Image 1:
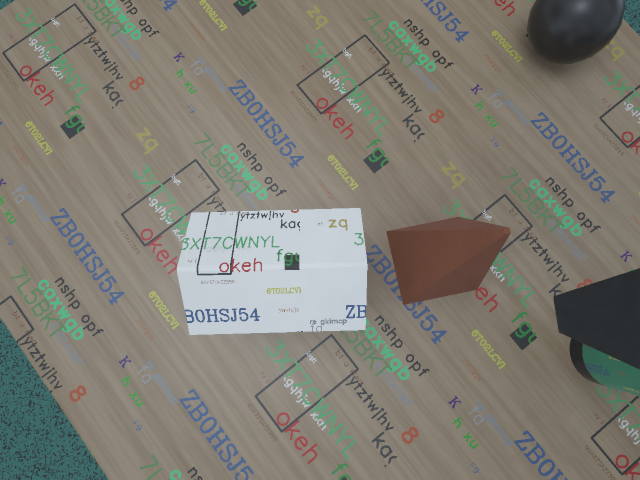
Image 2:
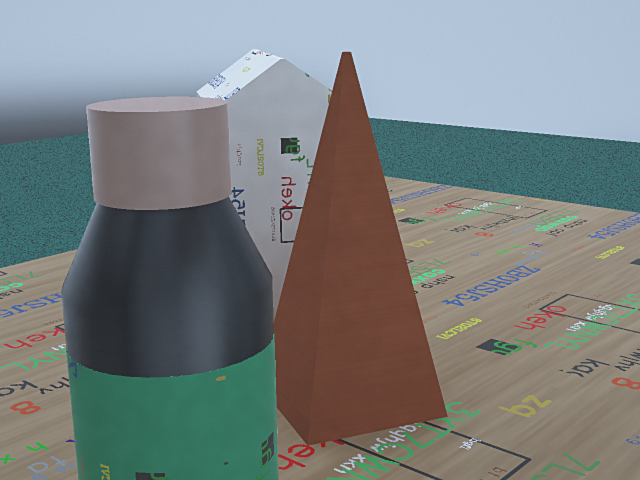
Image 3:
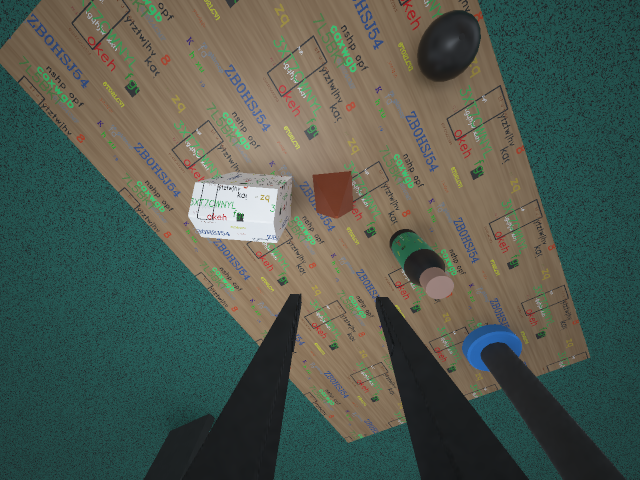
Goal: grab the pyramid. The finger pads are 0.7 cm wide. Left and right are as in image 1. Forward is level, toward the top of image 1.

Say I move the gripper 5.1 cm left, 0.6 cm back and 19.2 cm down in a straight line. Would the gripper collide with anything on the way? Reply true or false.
true
